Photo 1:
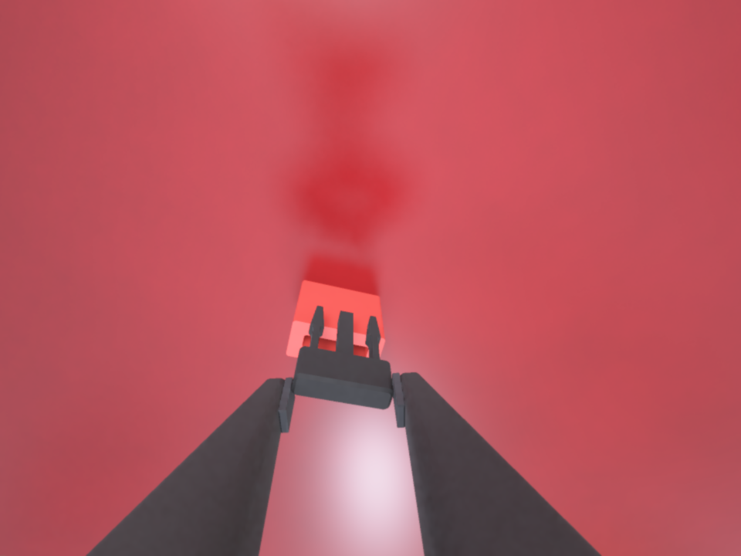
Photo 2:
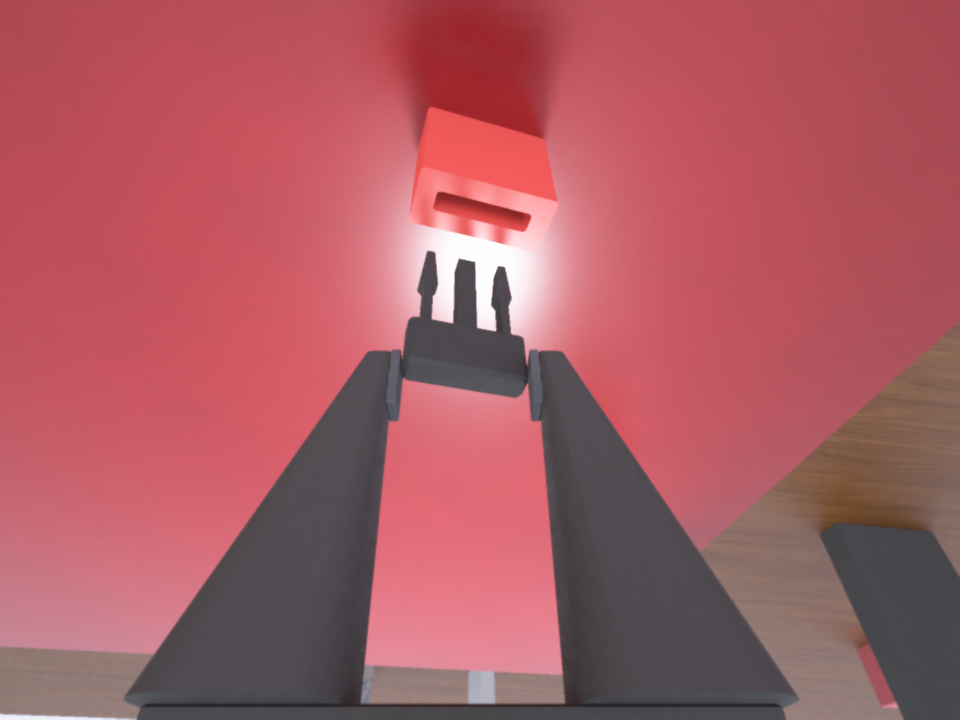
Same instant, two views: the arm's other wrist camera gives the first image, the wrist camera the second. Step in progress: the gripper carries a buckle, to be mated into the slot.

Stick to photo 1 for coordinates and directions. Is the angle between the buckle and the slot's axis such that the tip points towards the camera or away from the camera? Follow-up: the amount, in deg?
0 deg

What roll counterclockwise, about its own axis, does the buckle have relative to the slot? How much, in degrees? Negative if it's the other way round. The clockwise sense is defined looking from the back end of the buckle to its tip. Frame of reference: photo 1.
1

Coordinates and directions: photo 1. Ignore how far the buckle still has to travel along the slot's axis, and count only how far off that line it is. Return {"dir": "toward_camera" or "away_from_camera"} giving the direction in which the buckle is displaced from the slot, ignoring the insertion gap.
{"dir": "toward_camera"}

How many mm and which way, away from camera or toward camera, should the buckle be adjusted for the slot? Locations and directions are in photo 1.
16.5 mm away from the camera.

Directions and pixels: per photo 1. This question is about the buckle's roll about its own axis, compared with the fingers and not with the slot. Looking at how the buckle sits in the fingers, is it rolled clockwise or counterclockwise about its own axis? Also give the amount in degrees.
15 deg clockwise

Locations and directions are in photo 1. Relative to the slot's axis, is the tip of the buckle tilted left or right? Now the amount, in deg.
0 deg

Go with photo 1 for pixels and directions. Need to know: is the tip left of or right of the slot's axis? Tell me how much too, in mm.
3.5 mm right

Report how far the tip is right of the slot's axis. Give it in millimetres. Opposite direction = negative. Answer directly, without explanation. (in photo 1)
3.5

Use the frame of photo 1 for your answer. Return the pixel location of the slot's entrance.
(335, 347)

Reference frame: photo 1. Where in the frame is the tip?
(345, 316)

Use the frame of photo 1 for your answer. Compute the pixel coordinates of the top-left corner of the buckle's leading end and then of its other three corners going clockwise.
(316, 305), (376, 316), (373, 328), (314, 316)

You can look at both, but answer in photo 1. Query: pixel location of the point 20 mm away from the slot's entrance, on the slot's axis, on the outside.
(333, 378)

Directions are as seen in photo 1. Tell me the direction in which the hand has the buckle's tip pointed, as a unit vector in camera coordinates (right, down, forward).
[-0.02, -0.42, 0.91]

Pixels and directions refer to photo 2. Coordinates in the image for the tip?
(464, 265)

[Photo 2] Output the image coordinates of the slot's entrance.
(482, 212)

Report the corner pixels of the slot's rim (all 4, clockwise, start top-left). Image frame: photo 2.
(437, 190), (532, 214), (525, 232), (432, 209)

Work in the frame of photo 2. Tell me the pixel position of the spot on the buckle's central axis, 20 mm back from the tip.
(465, 311)

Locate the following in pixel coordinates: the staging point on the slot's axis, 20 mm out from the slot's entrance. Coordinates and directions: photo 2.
(484, 255)

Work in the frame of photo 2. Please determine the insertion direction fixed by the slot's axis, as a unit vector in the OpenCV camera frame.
[0.00, -0.72, 0.69]

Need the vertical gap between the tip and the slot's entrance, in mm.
3.0

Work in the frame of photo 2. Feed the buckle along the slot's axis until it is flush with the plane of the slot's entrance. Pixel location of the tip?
(464, 259)

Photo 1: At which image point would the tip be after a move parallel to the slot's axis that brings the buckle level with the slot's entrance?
(345, 312)

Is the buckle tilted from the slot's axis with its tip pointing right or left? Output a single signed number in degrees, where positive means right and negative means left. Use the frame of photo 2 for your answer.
0
